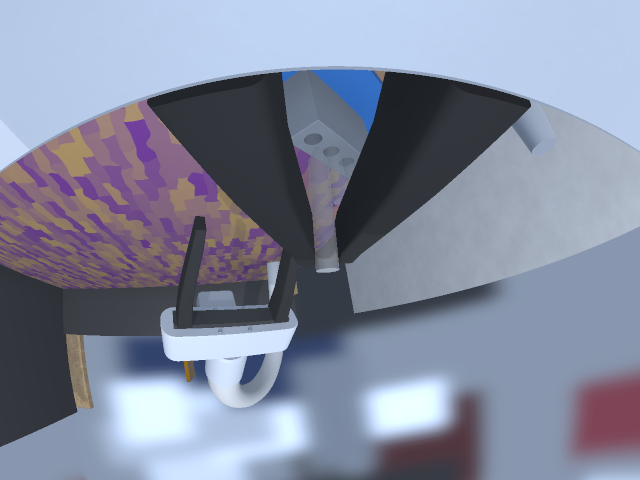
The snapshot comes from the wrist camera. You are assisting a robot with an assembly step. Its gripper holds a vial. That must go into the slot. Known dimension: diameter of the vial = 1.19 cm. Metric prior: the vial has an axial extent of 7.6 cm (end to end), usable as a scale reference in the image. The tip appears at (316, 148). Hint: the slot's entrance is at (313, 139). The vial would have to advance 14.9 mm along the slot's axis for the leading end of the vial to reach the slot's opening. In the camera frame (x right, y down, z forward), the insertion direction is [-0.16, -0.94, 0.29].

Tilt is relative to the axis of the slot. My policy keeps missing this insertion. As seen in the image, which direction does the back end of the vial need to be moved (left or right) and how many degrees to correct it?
Right, 5 degrees
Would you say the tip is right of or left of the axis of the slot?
Right
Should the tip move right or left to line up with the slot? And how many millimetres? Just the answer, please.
Left, 1.2 mm
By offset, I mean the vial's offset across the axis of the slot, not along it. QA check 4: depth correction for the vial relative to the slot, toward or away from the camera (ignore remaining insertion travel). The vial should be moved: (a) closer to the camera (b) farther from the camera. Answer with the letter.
b
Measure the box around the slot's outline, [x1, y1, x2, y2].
[304, 133, 322, 145]
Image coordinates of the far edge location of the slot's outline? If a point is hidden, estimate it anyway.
(314, 144)
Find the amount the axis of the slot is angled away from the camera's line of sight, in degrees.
51°
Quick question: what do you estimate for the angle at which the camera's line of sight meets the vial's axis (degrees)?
52°
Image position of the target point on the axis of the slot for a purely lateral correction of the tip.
(316, 156)
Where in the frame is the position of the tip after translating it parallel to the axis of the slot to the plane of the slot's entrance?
(313, 130)
